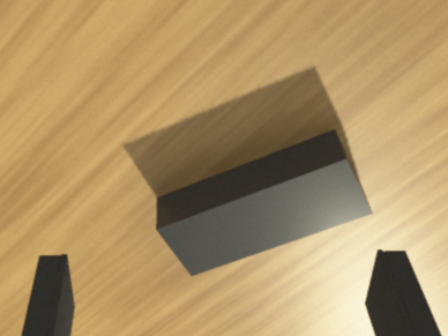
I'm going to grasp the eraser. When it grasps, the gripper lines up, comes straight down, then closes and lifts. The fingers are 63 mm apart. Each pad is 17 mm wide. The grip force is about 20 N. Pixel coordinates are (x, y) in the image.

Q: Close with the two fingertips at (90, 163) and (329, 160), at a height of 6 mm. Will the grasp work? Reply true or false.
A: false
